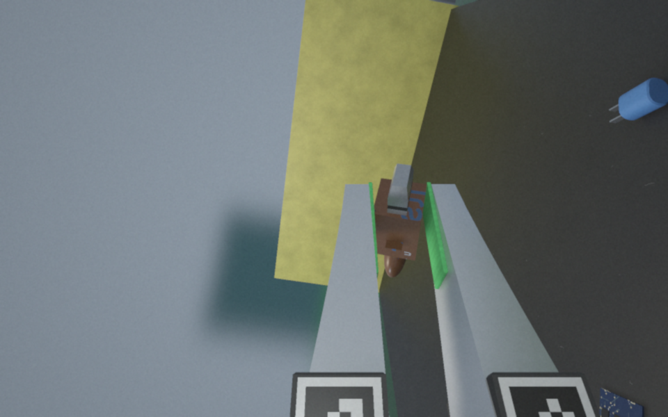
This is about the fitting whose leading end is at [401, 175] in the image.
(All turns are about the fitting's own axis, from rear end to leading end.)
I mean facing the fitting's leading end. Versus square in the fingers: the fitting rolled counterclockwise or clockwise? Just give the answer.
Clockwise

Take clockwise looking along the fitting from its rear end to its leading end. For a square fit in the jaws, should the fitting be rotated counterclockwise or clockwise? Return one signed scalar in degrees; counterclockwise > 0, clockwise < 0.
-15

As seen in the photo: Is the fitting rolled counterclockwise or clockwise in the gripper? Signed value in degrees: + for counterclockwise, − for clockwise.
-15
